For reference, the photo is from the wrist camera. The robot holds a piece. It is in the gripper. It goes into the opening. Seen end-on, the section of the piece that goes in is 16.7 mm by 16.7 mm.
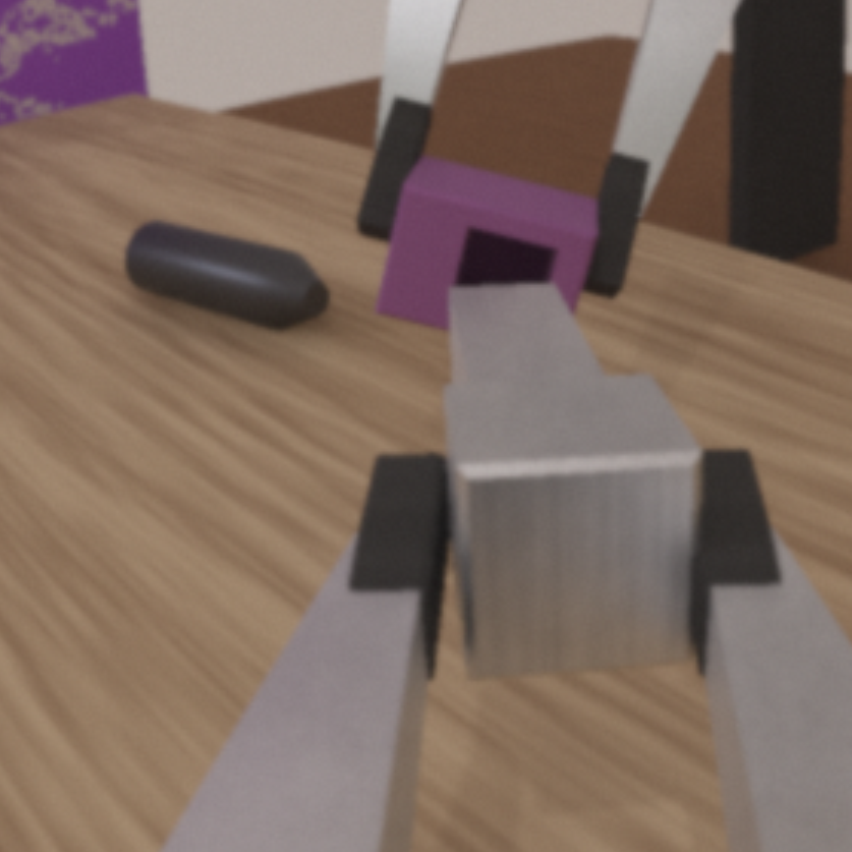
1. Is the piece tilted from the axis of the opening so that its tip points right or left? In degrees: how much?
8° left
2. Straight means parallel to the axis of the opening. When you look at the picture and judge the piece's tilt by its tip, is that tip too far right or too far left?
The tip is too far left.
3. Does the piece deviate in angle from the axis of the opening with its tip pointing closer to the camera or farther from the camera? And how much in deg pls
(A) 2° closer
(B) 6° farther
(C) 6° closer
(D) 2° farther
B
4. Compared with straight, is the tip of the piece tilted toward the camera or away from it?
The tip is tilted 6° away from the camera.
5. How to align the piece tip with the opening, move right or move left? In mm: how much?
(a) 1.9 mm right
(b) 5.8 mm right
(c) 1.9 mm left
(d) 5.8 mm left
c
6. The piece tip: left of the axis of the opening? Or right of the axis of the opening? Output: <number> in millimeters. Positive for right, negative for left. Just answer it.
1.9
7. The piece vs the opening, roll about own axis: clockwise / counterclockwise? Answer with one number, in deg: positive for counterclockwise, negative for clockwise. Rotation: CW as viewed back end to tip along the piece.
15
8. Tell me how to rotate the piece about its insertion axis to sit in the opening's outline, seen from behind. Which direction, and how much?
Clockwise, 15 degrees
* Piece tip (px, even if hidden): (502, 335)
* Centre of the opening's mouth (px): (502, 281)
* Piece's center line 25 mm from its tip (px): (518, 382)
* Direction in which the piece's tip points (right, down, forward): [-0.15, -0.34, 0.93]
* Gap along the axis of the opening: 29.7 mm
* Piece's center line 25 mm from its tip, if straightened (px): (490, 393)
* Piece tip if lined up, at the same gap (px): (489, 334)
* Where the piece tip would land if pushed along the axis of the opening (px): (513, 281)
